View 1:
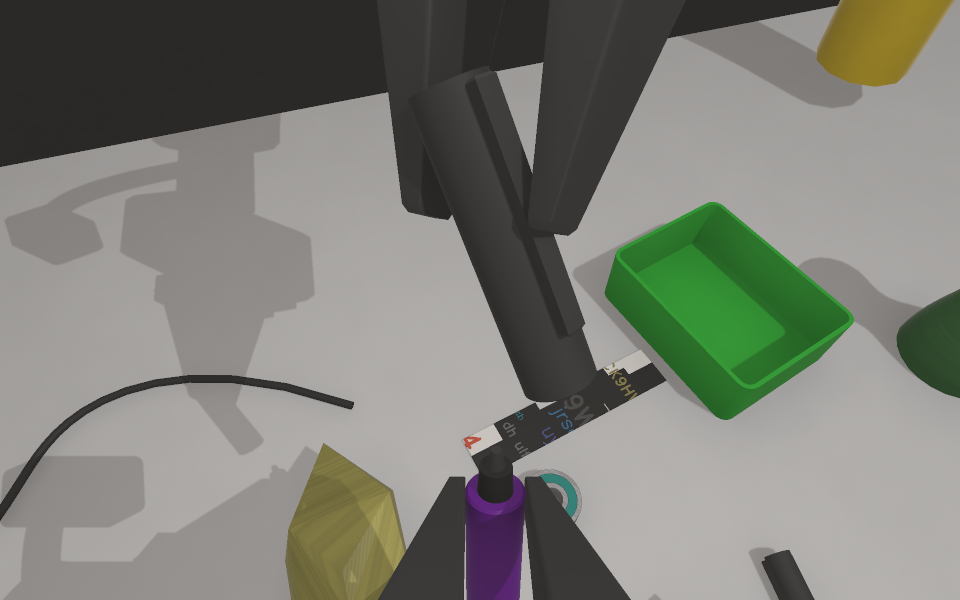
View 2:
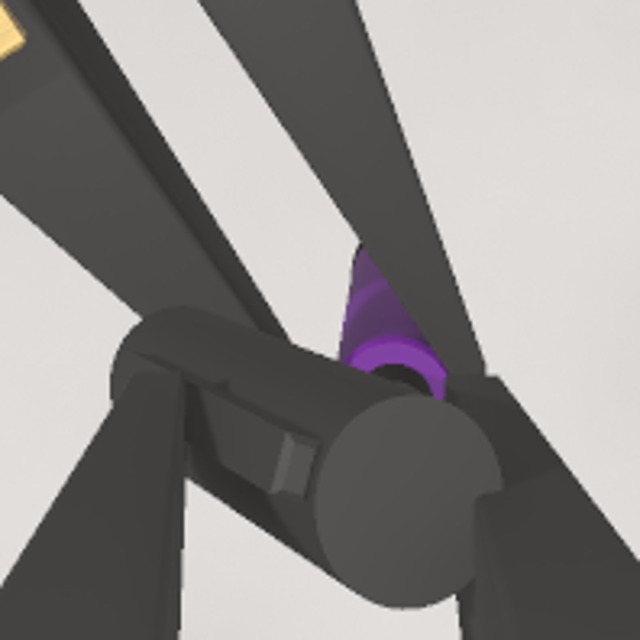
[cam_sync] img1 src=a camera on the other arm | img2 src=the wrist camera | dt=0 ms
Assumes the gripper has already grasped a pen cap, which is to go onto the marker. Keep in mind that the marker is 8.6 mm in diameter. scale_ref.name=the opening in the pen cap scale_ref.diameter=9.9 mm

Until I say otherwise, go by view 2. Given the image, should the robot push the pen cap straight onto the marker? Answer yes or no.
No. Tilt the pen cap's tail end 23° left and 3° down in the image, pivoting on its leading end. Shift the pen cap 0.019 m right and 0.011 m down in the image. Then guide it straight on.
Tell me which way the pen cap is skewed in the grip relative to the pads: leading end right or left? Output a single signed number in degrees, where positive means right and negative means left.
-19
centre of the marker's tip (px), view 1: [496, 449]
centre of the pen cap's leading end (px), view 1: [560, 382]
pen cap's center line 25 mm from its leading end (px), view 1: [509, 246]
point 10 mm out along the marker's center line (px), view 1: [497, 414]
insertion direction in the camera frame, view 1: [0.00, 0.89, 0.46]
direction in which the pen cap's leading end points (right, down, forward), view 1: [0.36, 0.89, 0.27]
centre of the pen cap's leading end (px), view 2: [178, 380]
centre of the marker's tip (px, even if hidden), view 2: [394, 429]
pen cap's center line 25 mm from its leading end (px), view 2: [273, 430]
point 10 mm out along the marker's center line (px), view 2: [393, 453]
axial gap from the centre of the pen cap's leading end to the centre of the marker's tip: 0.032 m
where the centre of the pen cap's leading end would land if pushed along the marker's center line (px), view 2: [215, 315]
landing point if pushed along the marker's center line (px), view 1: [549, 518]
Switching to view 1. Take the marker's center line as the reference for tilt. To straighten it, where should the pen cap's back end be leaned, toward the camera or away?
It should be leaned toward the camera.
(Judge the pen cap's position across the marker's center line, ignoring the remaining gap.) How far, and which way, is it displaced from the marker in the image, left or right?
12 mm right
